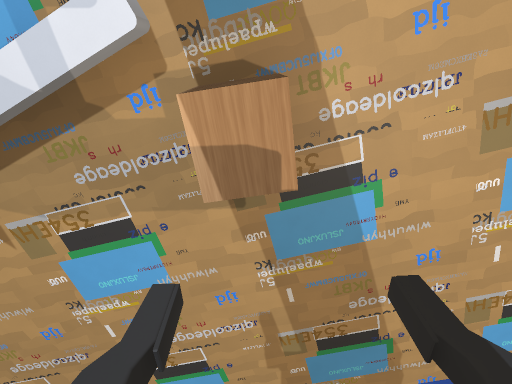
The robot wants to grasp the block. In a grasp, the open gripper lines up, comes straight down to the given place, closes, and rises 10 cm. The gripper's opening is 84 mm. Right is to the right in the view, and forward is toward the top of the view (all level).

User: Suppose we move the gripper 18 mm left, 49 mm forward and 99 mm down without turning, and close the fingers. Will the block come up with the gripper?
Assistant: Yes

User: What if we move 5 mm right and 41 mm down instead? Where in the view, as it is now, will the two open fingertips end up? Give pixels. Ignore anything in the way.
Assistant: (209, 235) and (364, 230)

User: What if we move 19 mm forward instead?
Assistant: (176, 255) and (399, 248)

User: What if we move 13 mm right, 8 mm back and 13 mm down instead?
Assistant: (219, 284) and (400, 277)

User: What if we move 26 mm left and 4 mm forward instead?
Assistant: (116, 285) and (327, 278)

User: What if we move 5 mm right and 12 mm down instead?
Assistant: (200, 273) and (389, 266)

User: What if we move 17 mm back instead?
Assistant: (186, 321) and (380, 315)

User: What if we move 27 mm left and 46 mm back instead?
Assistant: (136, 365) and (312, 359)

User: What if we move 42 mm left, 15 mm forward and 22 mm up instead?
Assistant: (25, 311) and (296, 302)
